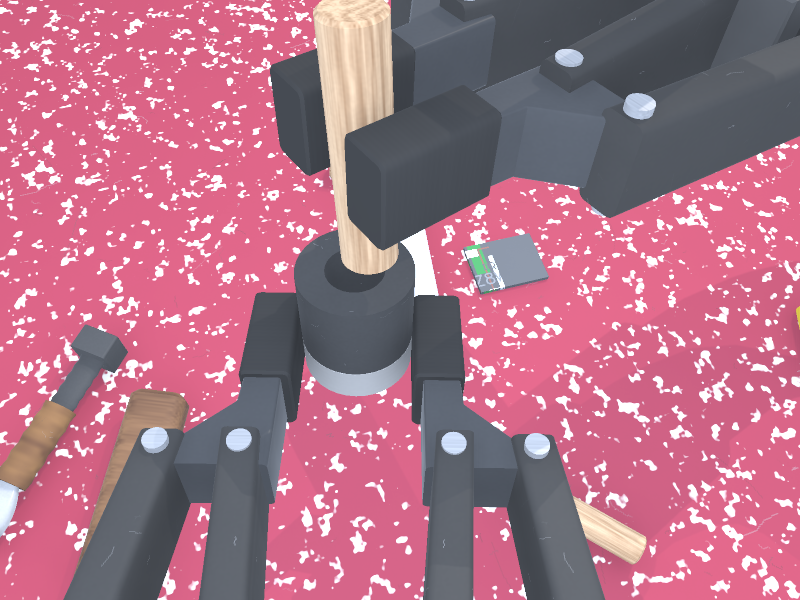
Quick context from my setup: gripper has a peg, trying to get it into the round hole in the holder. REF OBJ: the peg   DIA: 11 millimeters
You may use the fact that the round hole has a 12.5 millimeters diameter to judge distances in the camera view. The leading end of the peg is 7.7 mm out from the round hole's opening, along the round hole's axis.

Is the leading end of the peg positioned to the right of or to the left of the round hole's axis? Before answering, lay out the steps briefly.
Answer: Tip at [369, 256], round hole at [354, 269]
Gap along the axis ≈ 7.7 mm
Pushed straight in, it lands at [370, 283]
Its miss has a component of 15.1 px to the right
Scale that way ≈ 4.96 px/mm
Offset = 15.1 / 4.96 = 3.0 mm
Answer: Right

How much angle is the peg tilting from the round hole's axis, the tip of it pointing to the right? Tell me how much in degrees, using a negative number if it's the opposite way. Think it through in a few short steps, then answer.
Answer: Tip at [369, 256]
30 mm back along its center line: [359, 120]
If it were straight, that would be at [367, 124]
The difference has a component of 7.3 px to the left
At about 6.28 px/mm, that's 7.3 / 6.28 = 1.2 mm
Its back end leans asin(1.2 / 30) = 2° that way, so its tip points to the right
Answer: 2

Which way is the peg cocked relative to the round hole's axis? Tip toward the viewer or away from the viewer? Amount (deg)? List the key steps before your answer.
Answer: Tip at [369, 256]
30 mm back along its center line: [359, 120]
If it were straight, that would be at [367, 124]
The difference has a component of 4.6 px away from the viewer
At about 3.7 px/mm, that's 4.6 / 3.7 = 1.2 mm
Its back end leans asin(1.2 / 30) = 2° that way, so its tip points toward the viewer
Answer: 2° toward

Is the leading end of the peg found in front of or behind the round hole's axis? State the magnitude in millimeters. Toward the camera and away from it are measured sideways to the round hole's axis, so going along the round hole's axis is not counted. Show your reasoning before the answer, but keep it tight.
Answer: Tip at [369, 256], round hole at [354, 269]
Gap along the axis ≈ 7.7 mm
Pushed straight in, it lands at [370, 283]
Its miss has a component of 14.4 px toward the viewer
Scale that way ≈ 3.64 px/mm
Offset = 14.4 / 3.64 = 4.0 mm
Answer: 4.0 mm in front

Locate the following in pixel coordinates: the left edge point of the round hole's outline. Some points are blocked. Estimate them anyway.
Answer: [324, 270]

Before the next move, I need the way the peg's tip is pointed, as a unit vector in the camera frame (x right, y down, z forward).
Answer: [0.02, 0.68, 0.73]

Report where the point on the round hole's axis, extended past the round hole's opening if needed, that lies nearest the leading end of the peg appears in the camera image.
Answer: [353, 242]
